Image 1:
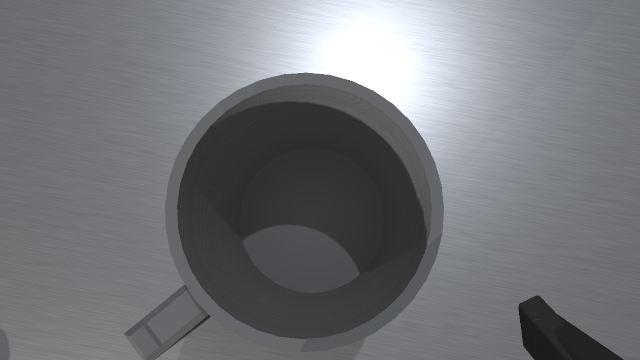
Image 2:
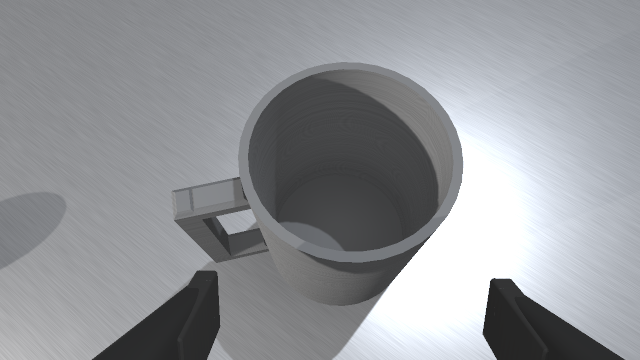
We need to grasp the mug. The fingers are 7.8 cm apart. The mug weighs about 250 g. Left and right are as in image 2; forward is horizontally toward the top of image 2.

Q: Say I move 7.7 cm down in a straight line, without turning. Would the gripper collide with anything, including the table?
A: No.
